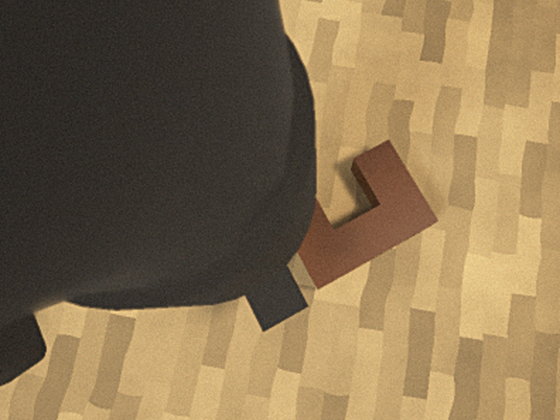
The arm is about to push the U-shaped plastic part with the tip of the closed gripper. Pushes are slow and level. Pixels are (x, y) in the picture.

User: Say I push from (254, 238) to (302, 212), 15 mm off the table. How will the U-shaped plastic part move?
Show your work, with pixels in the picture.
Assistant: In the picture, it goes mostly right.
The center of mass is at (355, 220).
The push's line passes above the center of mass.
Pushing right, above the center of mass, turns it clockwise.
Answer: It slides, and turns clockwise by about 10° (seen from above).
